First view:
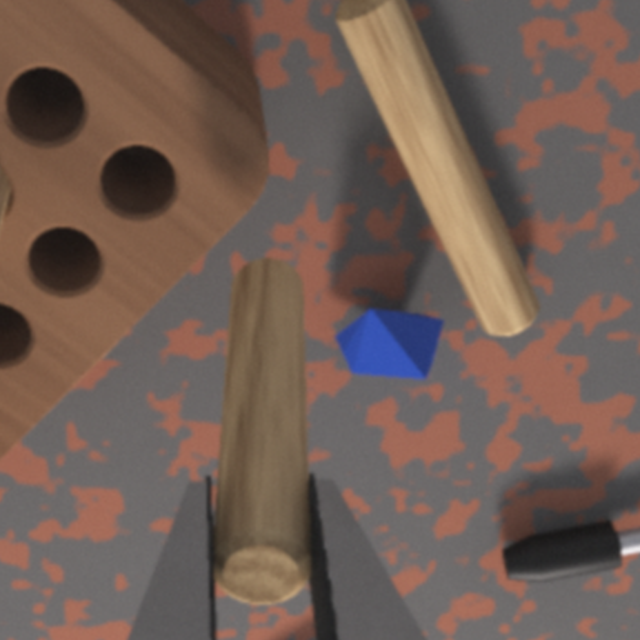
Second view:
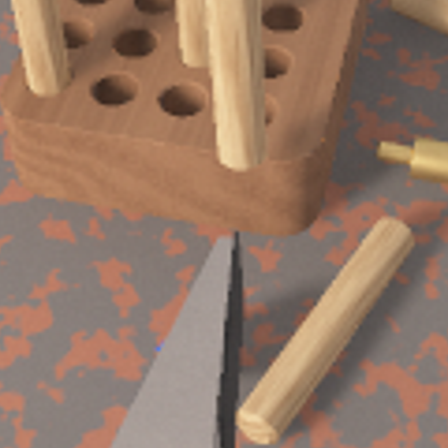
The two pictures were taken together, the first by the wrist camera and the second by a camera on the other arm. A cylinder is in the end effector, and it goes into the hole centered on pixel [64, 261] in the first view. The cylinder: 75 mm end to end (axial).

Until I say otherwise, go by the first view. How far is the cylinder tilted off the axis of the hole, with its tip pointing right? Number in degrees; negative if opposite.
3.8
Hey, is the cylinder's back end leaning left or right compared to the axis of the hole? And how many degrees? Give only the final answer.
Left, 3.8 degrees
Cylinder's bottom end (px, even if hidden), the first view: (267, 286)
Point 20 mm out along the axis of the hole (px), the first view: (55, 317)
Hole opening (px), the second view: (183, 98)
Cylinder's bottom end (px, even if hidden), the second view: (242, 157)
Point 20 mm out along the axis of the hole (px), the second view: (179, 45)
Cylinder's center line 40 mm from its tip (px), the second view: (235, 32)
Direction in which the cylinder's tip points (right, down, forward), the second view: [0.00, 0.70, 0.71]
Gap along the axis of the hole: 9.5 mm
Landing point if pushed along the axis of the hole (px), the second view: (243, 181)
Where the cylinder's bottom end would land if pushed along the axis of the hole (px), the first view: (264, 260)
